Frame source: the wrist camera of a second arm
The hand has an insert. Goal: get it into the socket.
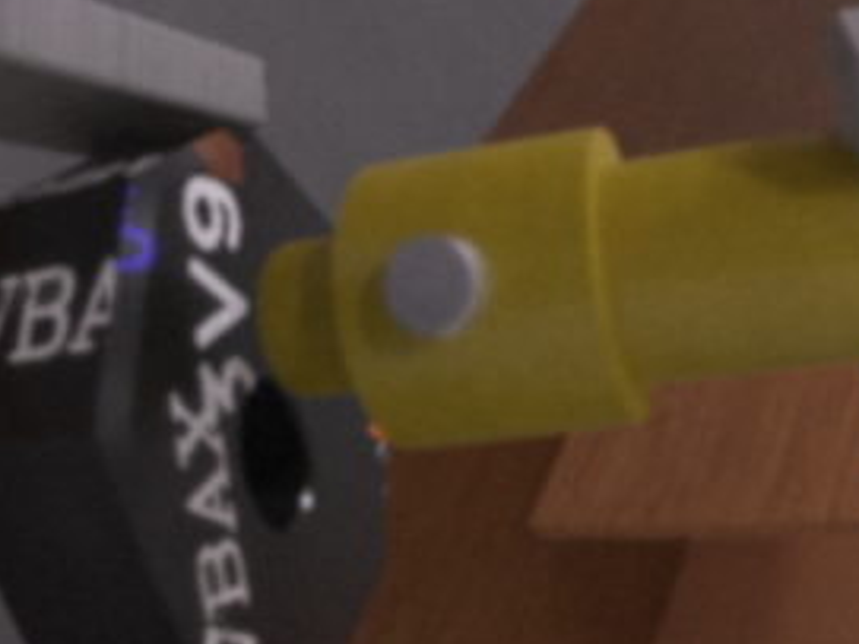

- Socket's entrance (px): [278, 454]
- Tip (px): [293, 321]
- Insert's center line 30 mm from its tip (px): [706, 263]
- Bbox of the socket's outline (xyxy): [242, 381, 310, 527]
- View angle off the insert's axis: 63 degrees
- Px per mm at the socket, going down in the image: 13.0
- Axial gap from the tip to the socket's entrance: 5.3 mm
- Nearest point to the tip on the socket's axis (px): [338, 447]

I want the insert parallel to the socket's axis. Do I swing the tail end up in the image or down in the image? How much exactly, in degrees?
Up, 1 degree

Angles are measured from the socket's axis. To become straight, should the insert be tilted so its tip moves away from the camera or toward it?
It should be tilted so its tip moves toward the camera.

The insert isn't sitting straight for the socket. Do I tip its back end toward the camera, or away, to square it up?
Away

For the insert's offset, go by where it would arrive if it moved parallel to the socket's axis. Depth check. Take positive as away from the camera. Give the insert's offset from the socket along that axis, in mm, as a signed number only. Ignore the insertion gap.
-4.8
